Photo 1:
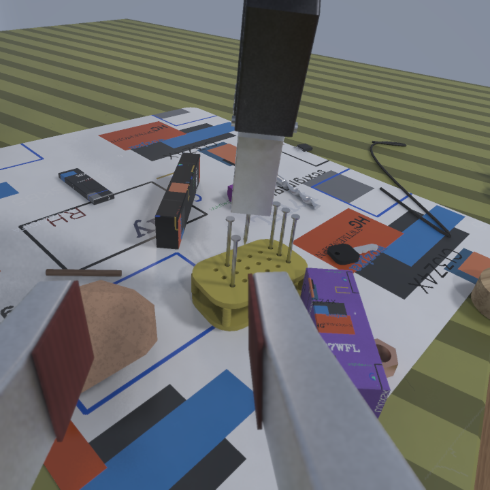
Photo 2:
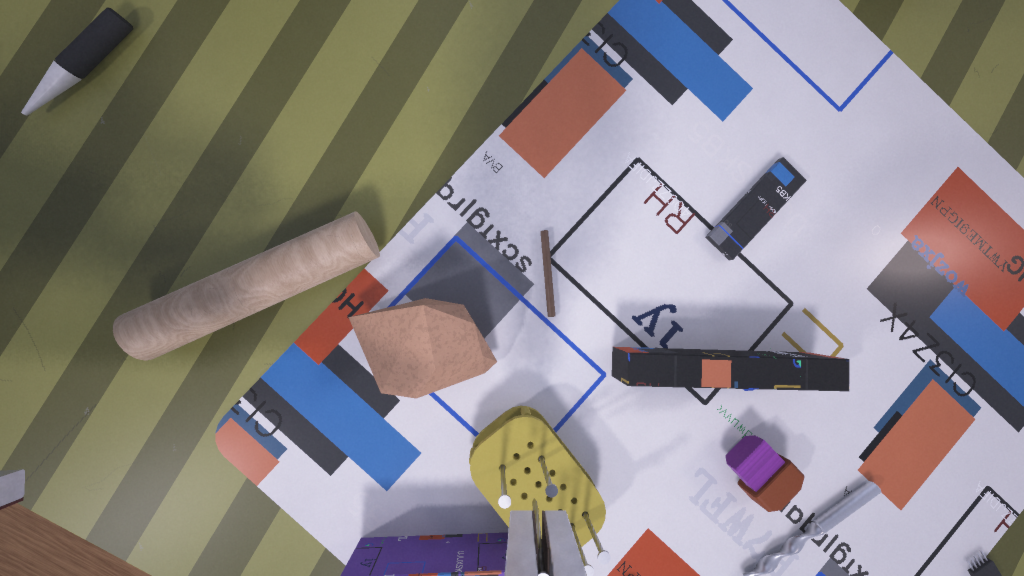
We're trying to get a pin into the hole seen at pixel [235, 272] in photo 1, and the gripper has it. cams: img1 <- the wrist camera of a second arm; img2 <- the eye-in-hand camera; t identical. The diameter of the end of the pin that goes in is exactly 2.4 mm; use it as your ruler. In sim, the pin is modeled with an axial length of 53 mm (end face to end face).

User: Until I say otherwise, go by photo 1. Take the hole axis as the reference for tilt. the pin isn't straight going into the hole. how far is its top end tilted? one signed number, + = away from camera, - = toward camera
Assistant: -3°
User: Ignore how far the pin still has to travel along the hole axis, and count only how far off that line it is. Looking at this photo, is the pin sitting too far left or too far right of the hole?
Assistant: It's sitting too far right.
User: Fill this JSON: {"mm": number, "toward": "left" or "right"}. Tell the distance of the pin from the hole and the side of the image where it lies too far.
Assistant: {"mm": 4.0, "toward": "right"}
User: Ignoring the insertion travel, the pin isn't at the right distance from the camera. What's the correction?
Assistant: Bring it closer to the camera.
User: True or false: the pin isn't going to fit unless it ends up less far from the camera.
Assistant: True
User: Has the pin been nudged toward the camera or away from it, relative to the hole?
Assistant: Away from it
